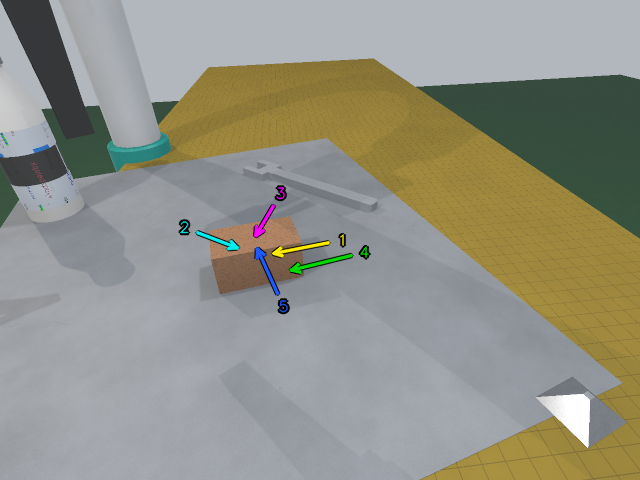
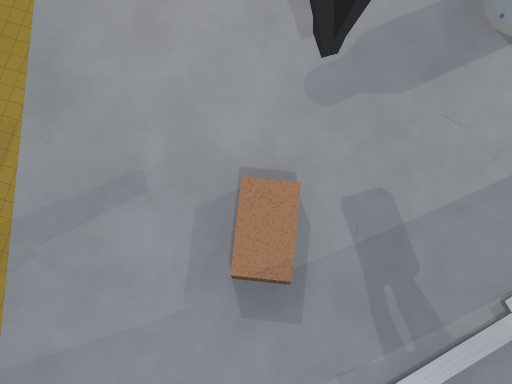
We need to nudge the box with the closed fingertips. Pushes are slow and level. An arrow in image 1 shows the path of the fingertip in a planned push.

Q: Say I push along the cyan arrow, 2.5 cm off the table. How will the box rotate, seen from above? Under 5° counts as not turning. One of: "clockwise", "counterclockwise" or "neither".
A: counterclockwise
